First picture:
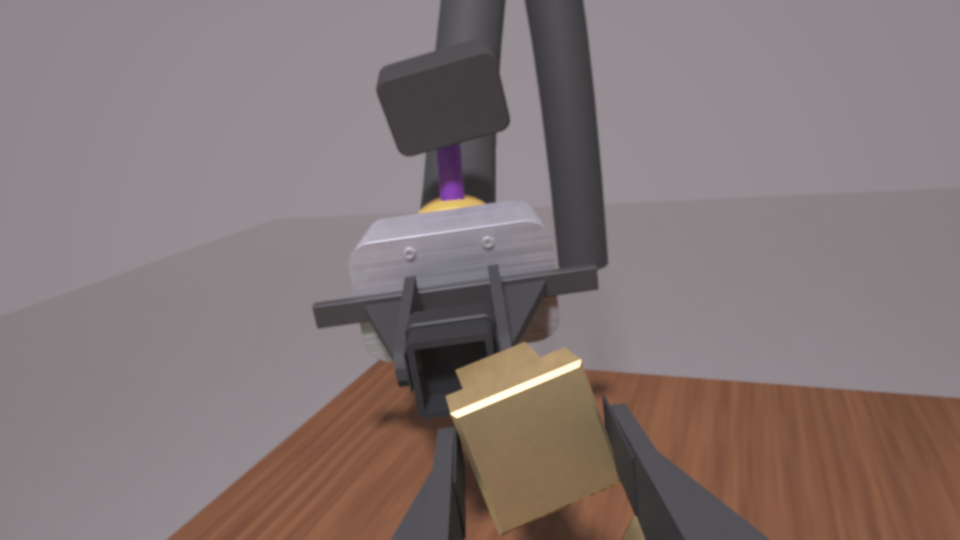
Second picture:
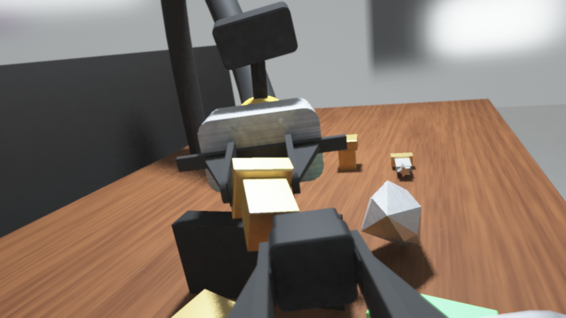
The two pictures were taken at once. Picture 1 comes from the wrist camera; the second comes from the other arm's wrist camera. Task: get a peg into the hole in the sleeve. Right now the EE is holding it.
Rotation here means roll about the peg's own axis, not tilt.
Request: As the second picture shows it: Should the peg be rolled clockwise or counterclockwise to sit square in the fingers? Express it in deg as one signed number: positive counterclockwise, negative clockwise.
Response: 12
